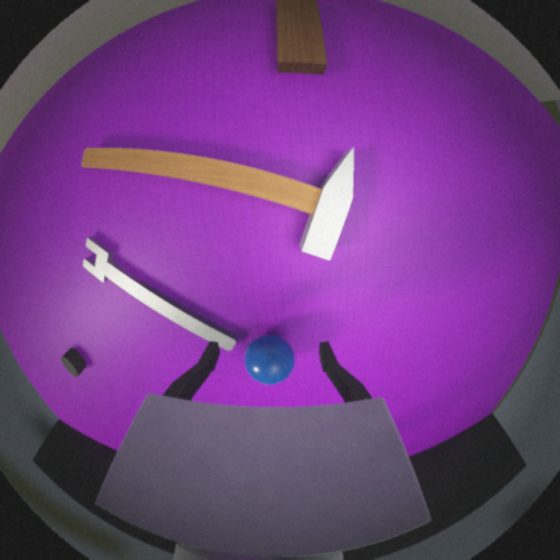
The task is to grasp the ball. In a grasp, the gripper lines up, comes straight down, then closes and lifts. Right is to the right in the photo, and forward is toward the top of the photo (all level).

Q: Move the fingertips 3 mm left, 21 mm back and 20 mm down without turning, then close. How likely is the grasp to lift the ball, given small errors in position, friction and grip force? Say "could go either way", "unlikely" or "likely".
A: likely

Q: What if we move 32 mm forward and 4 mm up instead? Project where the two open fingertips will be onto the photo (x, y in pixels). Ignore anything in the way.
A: (211, 314) and (323, 314)

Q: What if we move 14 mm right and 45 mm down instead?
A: (244, 318) and (325, 317)

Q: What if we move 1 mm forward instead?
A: (219, 346) and (318, 346)
